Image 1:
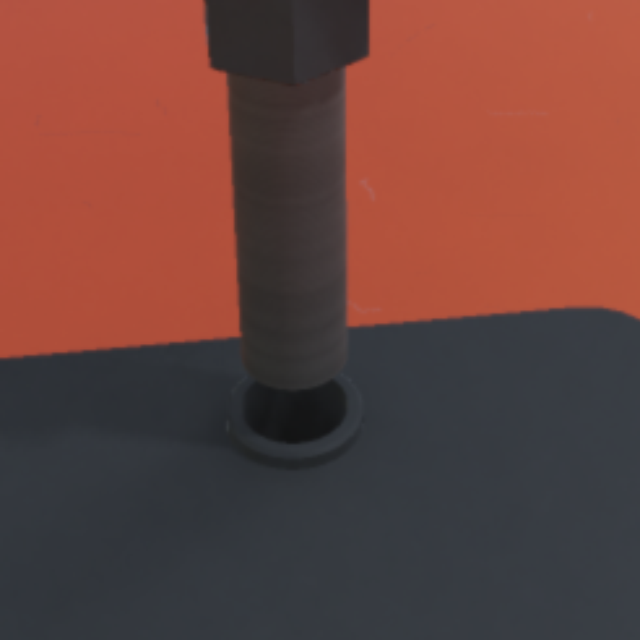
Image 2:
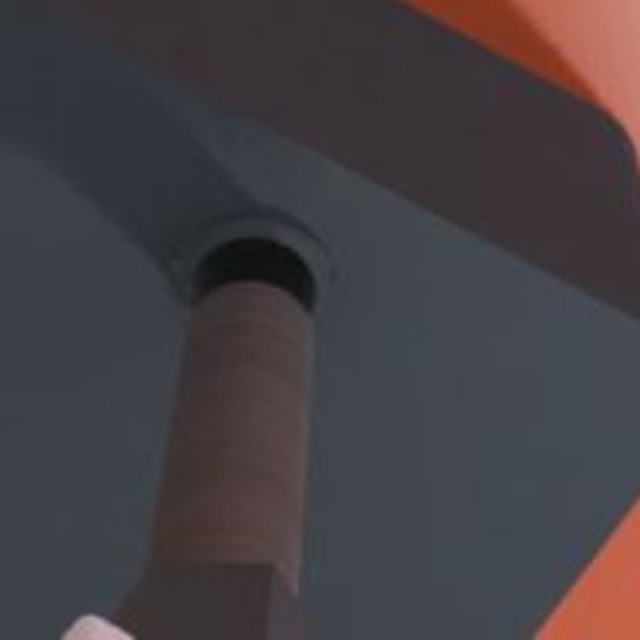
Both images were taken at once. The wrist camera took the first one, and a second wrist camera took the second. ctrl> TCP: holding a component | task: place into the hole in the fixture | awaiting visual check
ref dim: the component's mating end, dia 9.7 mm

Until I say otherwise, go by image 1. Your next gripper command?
It's lined up and straight, so push it straight in.
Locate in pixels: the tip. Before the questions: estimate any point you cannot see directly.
(294, 353)
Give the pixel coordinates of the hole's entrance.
(294, 404)
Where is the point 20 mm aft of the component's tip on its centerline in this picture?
(289, 171)
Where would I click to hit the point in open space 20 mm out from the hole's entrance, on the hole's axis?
(290, 231)
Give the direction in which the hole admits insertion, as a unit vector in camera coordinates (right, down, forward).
[0.00, 0.86, 0.50]
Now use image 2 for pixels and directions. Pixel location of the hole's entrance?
(253, 292)
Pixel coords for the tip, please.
(249, 337)
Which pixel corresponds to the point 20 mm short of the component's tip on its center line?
(229, 510)
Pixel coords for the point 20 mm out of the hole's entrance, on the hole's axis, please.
(235, 452)
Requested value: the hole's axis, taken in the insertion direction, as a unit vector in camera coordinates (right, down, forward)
[-0.03, -0.32, 0.95]
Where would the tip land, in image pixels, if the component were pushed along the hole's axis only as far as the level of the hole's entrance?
(254, 292)
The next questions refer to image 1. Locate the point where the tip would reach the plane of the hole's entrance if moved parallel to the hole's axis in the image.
(295, 404)
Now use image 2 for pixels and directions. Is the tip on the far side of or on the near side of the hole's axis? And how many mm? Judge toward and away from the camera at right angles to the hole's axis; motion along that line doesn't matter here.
0 mm
